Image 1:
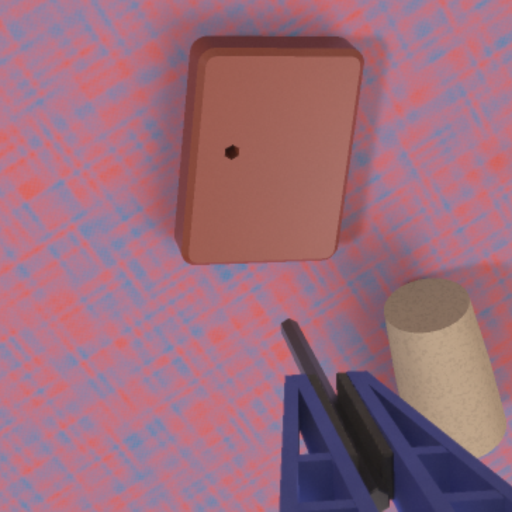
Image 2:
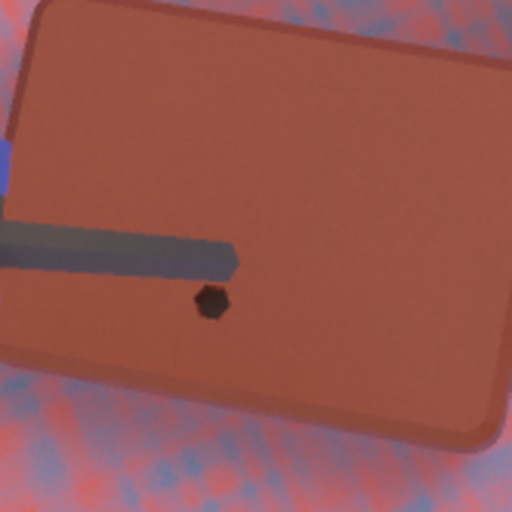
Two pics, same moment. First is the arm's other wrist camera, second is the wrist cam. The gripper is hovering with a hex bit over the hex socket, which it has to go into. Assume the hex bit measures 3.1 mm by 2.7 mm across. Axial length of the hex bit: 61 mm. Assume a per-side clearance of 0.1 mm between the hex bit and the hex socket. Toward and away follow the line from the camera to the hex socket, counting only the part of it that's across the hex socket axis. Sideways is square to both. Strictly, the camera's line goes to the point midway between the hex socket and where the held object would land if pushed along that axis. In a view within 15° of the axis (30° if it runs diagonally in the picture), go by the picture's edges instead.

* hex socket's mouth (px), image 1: (232, 152)
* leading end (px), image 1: (288, 326)
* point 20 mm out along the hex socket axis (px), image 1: (259, 196)
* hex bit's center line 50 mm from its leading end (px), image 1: (355, 457)
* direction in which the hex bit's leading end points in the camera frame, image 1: [-0.06, -0.10, 0.99]
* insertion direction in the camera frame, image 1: [-0.20, -0.36, 0.91]
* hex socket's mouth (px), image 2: (212, 301)
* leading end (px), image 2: (220, 261)
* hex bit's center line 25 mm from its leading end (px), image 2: (39, 246)
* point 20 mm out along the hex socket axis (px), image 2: (175, 268)
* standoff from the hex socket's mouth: 50 mm
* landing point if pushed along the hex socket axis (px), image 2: (301, 347)
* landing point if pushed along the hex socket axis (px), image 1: (216, 190)
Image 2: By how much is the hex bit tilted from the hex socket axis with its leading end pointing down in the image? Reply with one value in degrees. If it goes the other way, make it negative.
-6
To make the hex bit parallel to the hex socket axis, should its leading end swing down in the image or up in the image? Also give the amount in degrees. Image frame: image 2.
down, 6°
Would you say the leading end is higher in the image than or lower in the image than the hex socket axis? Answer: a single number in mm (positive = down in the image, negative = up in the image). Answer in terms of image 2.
4
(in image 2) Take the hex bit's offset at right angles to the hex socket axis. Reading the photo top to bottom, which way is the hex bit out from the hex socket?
Toward the bottom
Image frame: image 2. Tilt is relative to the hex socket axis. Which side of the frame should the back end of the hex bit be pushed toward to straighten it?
Right
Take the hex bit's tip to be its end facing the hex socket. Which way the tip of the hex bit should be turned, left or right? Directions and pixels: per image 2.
It should be turned to the left.
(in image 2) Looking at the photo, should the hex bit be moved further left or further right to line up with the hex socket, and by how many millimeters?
Further left, 8 mm
